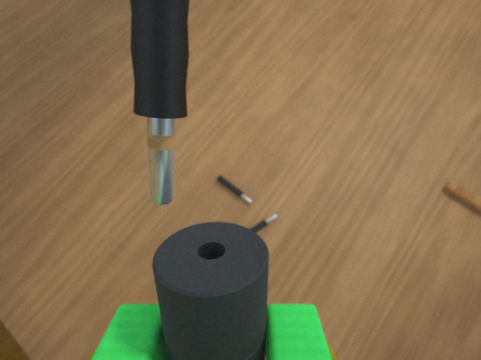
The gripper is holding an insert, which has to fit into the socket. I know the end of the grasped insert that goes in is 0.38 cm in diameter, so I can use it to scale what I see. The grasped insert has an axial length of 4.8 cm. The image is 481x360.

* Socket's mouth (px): (211, 250)
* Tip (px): (161, 200)
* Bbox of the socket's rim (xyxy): [197, 242, 225, 259]
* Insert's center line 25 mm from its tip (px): (160, 14)
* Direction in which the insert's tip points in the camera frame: [-0.10, 0.92, 0.38]
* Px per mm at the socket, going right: 6.5
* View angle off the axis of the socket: 53°
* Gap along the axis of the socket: 7 mm
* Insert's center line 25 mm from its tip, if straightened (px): (136, 13)
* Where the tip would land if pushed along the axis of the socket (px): (167, 238)

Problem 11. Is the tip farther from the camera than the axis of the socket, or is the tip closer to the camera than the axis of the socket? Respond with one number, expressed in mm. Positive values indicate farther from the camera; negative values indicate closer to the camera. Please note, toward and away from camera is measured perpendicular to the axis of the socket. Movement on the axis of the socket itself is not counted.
5

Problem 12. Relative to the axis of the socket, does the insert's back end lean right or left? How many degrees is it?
Right, 6°

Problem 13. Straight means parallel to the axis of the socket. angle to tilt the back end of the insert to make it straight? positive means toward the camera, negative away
-2°
